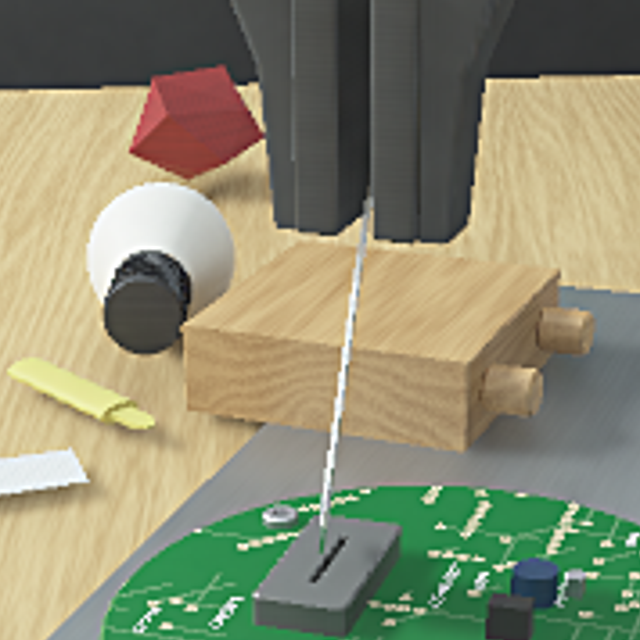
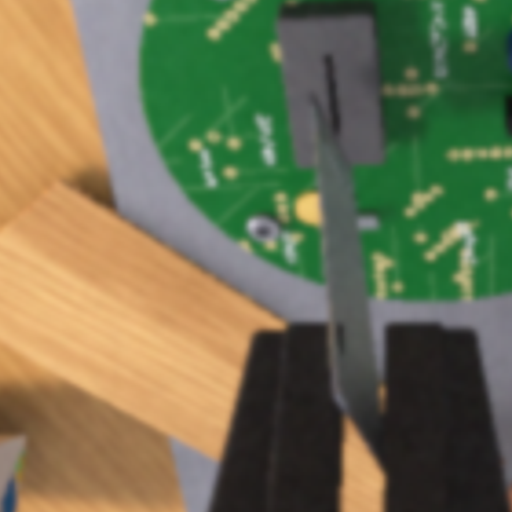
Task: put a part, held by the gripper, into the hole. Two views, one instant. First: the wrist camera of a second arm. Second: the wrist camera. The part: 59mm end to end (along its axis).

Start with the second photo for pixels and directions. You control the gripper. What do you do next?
Swing the part's rear end 5.7 degrees left and 6.7 degrees away from the camera, pivoting on its tip. Twist it 17.9 degrees clockwise, as seen from its rear end. Shift the part 2.3 mm towards the camera. Then slide it straight in.
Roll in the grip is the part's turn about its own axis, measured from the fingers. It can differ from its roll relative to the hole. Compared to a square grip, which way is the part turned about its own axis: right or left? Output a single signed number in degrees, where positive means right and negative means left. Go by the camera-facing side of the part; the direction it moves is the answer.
-21.5
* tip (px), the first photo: (321, 533)
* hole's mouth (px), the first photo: (329, 558)
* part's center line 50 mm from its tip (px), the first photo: (368, 201)
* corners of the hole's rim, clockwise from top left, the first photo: (342, 536), (348, 536), (316, 581), (309, 580)
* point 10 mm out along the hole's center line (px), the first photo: (328, 498)
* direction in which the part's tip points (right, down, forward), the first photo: [-0.11, 0.88, 0.47]
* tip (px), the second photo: (330, 130)
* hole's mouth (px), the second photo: (333, 96)
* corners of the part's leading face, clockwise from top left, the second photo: (308, 92), (312, 90), (352, 166), (348, 168)
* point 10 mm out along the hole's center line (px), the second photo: (330, 138)
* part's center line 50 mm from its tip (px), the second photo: (357, 375)
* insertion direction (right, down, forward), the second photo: [-0.03, -0.57, 0.82]
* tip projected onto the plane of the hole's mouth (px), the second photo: (332, 108)
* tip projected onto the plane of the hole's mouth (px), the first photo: (322, 564)
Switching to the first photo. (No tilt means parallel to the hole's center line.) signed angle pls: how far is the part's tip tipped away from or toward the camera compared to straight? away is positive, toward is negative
-3.4°
